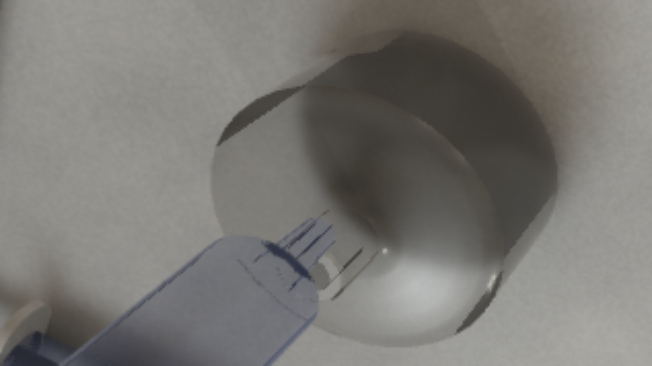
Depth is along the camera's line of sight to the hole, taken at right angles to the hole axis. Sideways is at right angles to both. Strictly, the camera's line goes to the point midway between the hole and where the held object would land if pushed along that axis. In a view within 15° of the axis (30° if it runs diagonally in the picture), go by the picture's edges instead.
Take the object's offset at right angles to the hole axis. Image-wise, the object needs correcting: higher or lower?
Lower
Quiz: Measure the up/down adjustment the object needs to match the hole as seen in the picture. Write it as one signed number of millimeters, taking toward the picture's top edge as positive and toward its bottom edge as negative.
-2.4 mm
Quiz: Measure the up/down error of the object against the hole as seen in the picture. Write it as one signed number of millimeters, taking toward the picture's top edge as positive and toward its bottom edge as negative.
+2.4 mm
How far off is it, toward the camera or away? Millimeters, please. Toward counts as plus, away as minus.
+19.3 mm
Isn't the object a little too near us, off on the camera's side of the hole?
Yes
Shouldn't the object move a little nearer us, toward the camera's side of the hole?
No
